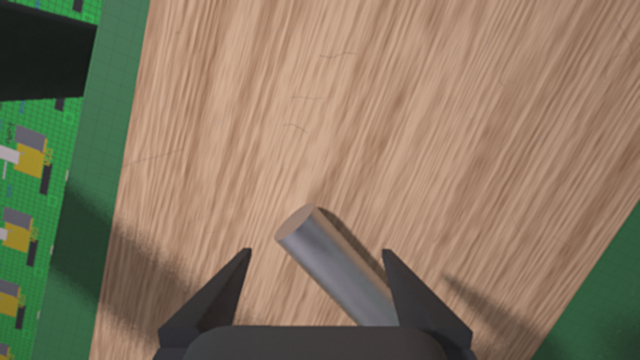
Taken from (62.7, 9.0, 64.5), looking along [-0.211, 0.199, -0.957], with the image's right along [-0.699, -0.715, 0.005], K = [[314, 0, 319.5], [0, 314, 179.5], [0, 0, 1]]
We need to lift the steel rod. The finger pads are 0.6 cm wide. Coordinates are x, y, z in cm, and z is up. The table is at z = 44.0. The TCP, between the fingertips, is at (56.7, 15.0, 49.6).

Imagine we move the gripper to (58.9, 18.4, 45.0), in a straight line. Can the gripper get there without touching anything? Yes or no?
No

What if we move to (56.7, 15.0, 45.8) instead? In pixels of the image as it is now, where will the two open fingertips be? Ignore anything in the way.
(263, 221) and (370, 222)

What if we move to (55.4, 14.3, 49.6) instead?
(278, 258) and (407, 259)

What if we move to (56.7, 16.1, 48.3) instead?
(243, 251) and (362, 252)

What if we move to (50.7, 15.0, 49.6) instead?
(329, 318) and (450, 318)

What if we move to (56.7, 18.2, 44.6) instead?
(236, 243) and (334, 243)

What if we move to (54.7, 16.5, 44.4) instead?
(273, 244) and (370, 245)
